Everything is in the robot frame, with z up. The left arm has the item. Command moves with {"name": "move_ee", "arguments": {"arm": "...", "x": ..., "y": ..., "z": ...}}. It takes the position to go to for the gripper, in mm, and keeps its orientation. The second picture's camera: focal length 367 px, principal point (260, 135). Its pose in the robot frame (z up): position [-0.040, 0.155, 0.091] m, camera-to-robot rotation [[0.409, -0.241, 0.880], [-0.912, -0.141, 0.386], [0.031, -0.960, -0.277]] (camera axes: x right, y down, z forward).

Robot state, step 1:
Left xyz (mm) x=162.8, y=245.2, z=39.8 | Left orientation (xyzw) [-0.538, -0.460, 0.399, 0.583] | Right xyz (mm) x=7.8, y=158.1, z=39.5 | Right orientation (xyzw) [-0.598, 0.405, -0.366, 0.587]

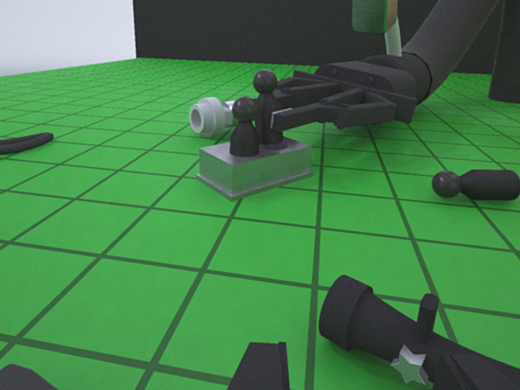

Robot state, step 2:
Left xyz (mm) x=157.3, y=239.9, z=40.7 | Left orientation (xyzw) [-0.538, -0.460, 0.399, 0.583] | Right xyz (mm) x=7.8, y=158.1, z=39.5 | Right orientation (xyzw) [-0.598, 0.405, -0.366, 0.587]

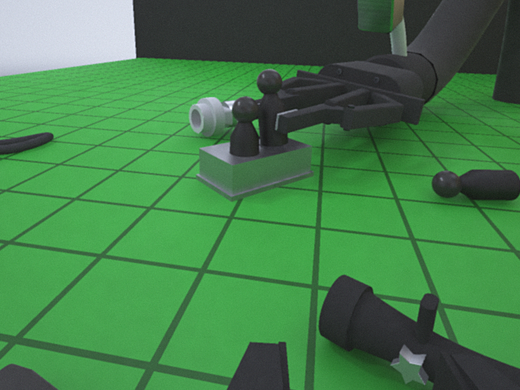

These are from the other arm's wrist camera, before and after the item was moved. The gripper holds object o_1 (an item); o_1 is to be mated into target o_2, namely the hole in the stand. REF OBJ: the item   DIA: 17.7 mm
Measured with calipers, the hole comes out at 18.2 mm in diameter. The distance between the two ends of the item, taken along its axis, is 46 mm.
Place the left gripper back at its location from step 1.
{"name": "move_ee", "arguments": {"arm": "left", "x": 162.8, "y": 245.2, "z": 39.8}}
